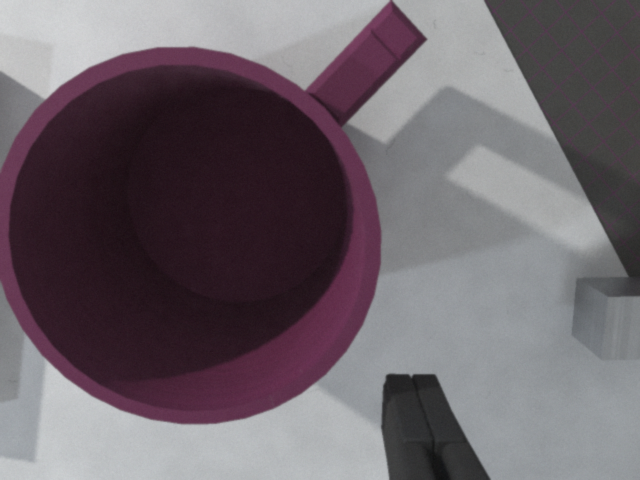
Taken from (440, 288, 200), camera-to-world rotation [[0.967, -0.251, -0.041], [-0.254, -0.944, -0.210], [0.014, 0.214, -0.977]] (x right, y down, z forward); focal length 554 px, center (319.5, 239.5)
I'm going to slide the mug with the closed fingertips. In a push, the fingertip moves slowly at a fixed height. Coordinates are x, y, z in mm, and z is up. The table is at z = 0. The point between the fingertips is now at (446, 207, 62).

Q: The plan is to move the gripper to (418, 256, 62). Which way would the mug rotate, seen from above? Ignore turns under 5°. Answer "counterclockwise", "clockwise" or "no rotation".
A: no rotation

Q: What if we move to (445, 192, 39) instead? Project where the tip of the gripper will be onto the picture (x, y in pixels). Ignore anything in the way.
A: (403, 411)

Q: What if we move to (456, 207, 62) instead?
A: (445, 396)

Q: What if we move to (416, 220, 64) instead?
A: (291, 390)
